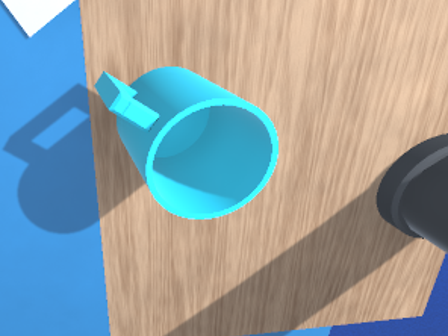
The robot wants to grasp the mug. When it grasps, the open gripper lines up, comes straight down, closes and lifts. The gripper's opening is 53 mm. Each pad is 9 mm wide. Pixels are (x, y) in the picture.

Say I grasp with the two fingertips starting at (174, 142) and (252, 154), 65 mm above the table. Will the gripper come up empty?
No.
